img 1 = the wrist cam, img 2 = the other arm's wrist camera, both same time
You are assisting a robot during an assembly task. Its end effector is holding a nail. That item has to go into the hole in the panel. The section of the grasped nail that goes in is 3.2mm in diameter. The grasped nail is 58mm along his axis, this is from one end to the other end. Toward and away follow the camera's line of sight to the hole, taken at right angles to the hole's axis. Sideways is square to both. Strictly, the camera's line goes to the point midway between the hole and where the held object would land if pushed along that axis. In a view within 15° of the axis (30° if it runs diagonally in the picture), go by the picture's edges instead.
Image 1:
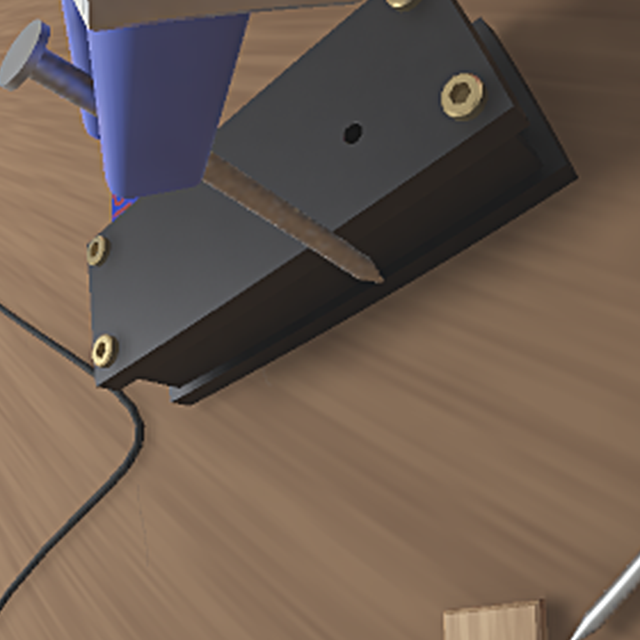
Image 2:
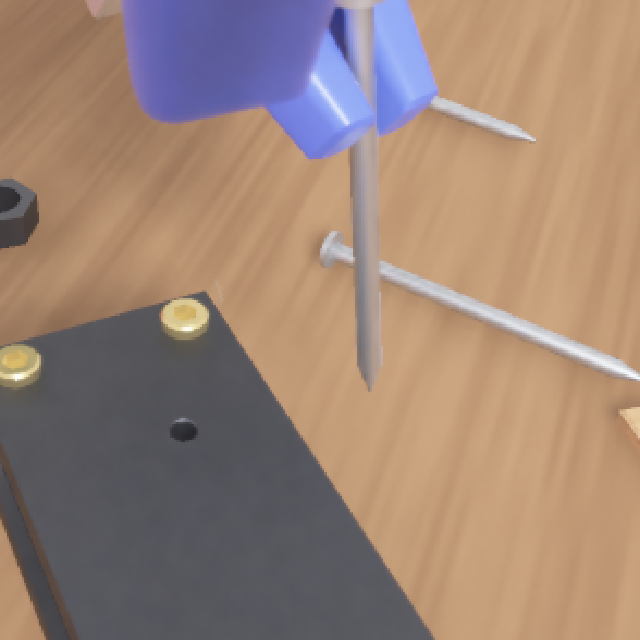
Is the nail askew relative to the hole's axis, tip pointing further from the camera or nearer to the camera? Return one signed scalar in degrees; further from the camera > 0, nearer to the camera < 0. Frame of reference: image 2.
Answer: -1

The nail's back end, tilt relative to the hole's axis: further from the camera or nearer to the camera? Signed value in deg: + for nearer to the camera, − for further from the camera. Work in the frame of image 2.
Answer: -1

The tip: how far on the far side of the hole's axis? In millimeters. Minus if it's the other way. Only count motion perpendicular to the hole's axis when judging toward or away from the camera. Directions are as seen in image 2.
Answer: 9.2

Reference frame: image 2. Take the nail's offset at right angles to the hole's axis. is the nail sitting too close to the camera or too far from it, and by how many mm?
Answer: too far from the camera, 9.2 mm

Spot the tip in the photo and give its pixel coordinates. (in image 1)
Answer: [382, 281]

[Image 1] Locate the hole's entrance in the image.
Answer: [352, 133]

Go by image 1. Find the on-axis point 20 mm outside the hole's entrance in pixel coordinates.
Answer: [264, 76]

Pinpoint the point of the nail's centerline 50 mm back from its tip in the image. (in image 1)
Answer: [90, 94]

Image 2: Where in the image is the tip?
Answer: [370, 390]

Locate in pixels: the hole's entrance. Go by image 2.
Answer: [183, 430]

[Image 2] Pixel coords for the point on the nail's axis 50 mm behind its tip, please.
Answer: [360, 54]

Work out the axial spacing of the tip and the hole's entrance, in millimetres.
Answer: 0.2 mm

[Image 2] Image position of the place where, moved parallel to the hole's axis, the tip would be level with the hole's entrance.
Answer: [370, 391]

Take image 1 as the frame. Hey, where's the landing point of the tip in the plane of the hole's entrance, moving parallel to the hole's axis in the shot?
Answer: [382, 281]
